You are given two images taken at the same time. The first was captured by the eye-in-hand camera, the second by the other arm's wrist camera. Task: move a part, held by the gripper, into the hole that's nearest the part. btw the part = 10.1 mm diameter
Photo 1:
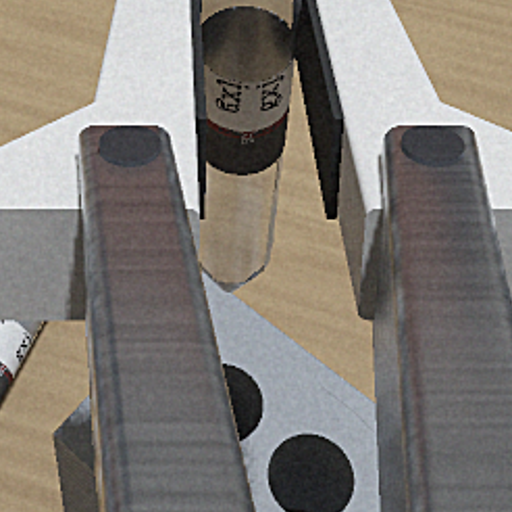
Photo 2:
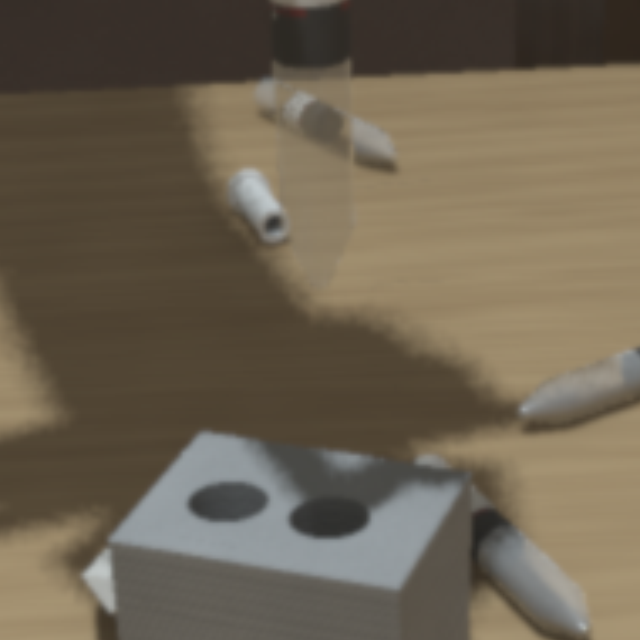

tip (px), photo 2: [320, 285]
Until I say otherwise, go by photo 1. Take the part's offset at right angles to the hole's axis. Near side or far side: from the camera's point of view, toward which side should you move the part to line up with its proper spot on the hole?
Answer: Far side
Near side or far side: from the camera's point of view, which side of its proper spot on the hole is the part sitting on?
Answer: Near side
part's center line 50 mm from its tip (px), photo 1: [247, 29]
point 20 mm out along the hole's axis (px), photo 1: [226, 339]
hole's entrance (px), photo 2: [329, 517]
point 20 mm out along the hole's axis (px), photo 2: [324, 397]
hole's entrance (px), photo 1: [221, 403]
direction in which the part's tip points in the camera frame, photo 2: [0.03, 0.81, 0.59]
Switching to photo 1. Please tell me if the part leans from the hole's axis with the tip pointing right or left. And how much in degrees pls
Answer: 0°
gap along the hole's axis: 37 mm
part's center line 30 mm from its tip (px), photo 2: [312, 71]
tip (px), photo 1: [228, 283]
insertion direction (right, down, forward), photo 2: [0.03, 0.81, 0.59]
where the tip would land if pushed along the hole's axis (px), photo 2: [329, 514]
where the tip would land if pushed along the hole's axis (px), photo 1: [219, 409]
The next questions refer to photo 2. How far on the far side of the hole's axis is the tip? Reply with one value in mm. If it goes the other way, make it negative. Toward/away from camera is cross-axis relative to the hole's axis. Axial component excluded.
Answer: 1
